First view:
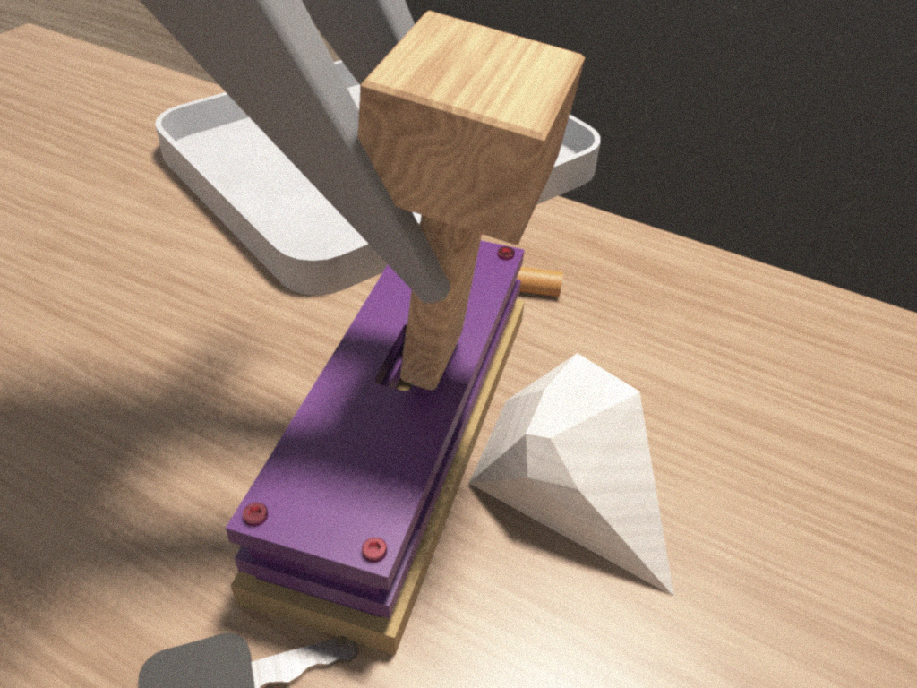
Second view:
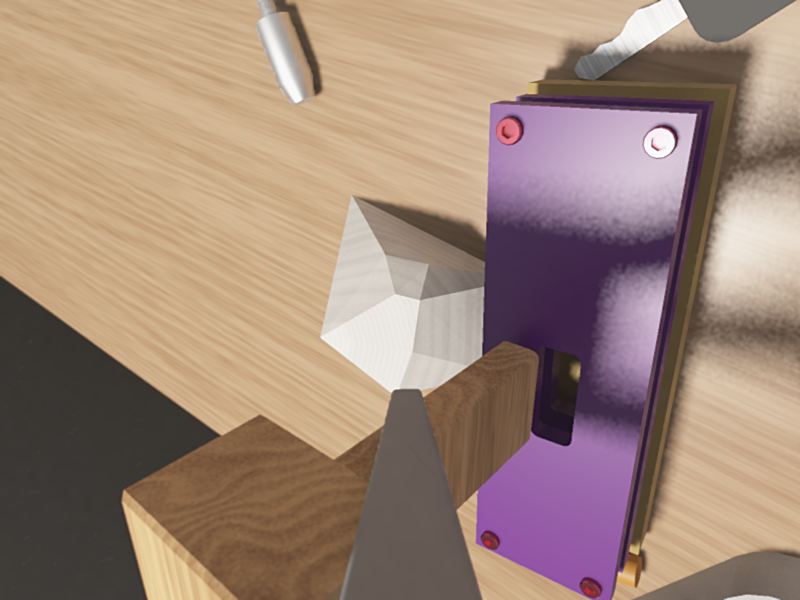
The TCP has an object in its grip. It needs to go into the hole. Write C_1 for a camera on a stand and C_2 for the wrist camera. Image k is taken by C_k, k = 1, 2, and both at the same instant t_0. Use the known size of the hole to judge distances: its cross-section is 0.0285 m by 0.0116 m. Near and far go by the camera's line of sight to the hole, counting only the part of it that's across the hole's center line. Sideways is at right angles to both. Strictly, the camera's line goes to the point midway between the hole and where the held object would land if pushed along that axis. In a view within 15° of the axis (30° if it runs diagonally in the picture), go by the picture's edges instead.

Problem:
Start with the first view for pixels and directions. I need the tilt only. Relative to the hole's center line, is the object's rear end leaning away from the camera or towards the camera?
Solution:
towards

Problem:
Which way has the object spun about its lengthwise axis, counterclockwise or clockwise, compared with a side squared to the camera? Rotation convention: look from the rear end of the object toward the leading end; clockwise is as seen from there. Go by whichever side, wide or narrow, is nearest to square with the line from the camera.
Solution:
clockwise

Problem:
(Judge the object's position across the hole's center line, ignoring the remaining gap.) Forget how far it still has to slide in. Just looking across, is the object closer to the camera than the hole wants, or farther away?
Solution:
closer

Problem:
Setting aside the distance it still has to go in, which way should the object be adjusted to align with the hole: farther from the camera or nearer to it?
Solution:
Farther

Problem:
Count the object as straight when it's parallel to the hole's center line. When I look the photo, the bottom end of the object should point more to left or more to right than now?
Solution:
right

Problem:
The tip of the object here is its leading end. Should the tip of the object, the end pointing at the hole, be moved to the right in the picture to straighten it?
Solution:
Yes

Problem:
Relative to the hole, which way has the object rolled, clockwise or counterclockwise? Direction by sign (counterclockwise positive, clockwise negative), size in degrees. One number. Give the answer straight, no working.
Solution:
-1.0
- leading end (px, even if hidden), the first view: x=432, y=355
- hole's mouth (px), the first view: x=407, y=355
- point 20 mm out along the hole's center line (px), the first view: x=406, y=306
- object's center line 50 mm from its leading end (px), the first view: x=453, y=224
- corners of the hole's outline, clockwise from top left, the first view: x=405, y=321, x=439, y=330, x=409, y=392, x=372, y=382
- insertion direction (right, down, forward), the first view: [-0.04, 0.72, 0.69]
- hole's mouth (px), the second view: x=554, y=397
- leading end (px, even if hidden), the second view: x=517, y=390
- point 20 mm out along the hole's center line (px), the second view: x=522, y=439
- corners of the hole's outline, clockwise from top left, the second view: x=536, y=344, x=581, y=356, x=570, y=449, x=529, y=434
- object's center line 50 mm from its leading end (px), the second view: x=390, y=495
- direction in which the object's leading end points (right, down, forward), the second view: [0.65, -0.32, 0.69]
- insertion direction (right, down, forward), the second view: [0.56, -0.37, 0.74]
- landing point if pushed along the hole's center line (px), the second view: x=524, y=383
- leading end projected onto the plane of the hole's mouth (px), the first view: x=431, y=365
